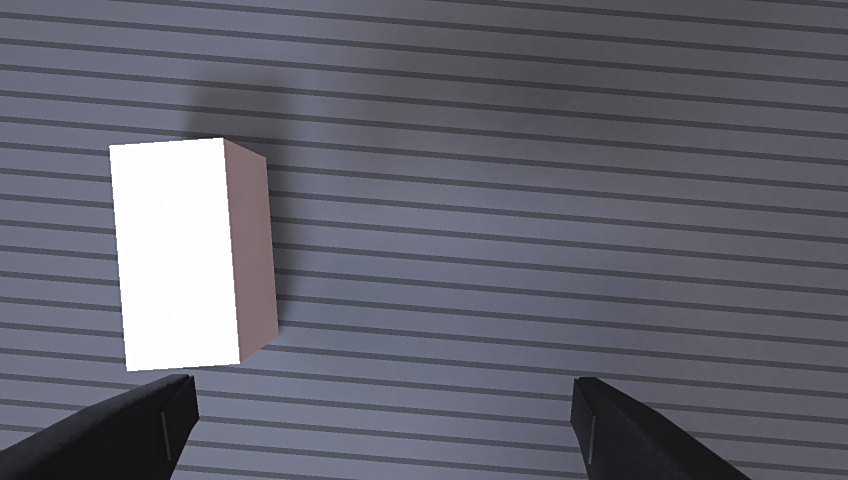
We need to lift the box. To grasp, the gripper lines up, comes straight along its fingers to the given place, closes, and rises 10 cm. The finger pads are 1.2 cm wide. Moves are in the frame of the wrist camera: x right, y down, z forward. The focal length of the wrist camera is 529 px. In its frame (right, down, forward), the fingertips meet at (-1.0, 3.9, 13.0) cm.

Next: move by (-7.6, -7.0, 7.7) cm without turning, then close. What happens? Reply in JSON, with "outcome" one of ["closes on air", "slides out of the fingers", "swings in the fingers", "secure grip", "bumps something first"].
{"outcome": "secure grip"}

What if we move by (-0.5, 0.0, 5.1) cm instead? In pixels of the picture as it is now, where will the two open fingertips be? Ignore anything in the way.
(246, 353) and (516, 355)

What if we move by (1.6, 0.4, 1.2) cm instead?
(277, 399) and (620, 402)

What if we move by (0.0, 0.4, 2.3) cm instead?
(230, 386) and (549, 389)

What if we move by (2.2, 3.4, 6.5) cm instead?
(333, 438) and (583, 439)
